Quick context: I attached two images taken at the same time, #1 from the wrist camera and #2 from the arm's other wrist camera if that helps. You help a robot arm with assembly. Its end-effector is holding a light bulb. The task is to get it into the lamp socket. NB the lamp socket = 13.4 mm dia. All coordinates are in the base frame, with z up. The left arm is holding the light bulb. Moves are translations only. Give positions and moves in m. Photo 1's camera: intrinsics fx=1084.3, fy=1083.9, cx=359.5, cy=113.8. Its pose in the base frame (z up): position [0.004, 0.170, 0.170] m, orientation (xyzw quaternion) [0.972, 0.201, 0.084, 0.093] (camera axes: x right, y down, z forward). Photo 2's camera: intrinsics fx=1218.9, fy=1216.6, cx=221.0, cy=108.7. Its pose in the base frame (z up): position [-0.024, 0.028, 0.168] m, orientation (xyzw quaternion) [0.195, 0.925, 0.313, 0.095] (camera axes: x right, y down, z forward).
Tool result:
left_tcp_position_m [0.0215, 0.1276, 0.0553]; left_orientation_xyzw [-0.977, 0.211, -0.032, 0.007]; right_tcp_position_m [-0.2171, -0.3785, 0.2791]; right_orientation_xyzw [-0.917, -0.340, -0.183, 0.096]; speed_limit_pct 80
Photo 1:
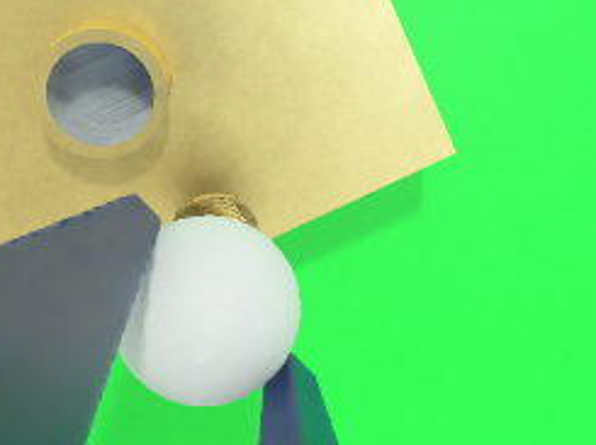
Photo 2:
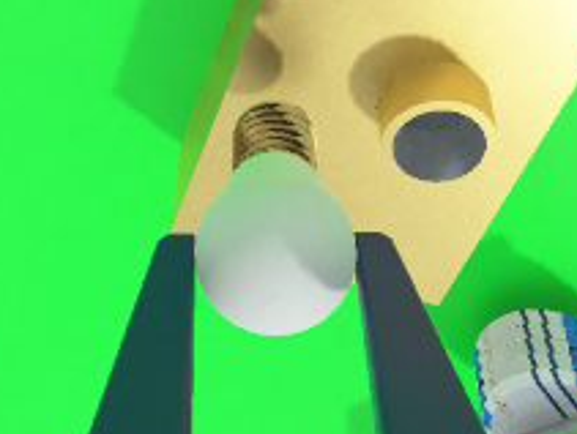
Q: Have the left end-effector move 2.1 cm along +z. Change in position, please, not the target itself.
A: [0.0000, 0.0000, 0.0210]

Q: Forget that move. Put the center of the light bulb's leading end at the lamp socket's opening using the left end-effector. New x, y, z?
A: [0.0011, 0.1393, 0.0549]
